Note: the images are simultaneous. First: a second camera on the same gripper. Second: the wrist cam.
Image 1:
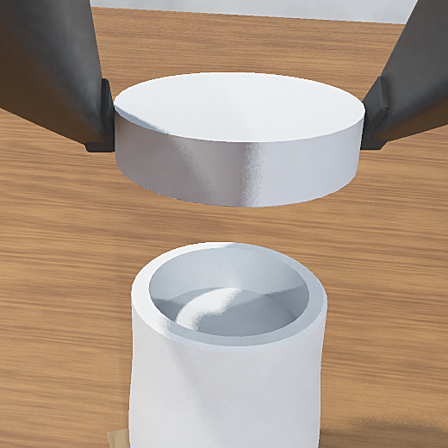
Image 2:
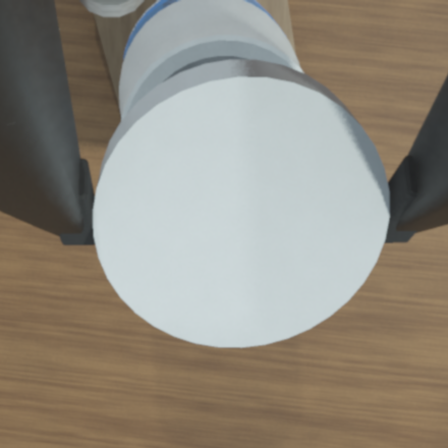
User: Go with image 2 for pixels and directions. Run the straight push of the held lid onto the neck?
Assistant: Yes. It's lined up and straight, so push it straight on.
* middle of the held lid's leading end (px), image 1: x=233, y=156
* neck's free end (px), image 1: x=227, y=287
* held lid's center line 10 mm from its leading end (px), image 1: x=236, y=111
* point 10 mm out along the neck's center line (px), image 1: x=229, y=249
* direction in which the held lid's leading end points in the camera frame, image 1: [0.01, 0.91, 0.41]
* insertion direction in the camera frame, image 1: [0.01, 0.91, 0.41]
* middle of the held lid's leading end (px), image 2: x=233, y=197
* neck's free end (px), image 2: x=220, y=141
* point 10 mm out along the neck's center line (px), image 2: x=224, y=156
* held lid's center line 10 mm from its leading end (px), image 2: x=238, y=220
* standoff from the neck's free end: 32.4 mm
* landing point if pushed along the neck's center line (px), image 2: x=220, y=141
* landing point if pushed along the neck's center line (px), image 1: x=228, y=286

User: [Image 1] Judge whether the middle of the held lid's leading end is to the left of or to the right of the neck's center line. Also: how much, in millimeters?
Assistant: right, 0.2 mm

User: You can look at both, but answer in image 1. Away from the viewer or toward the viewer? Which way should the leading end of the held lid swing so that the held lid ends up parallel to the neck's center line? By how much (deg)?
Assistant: 0°
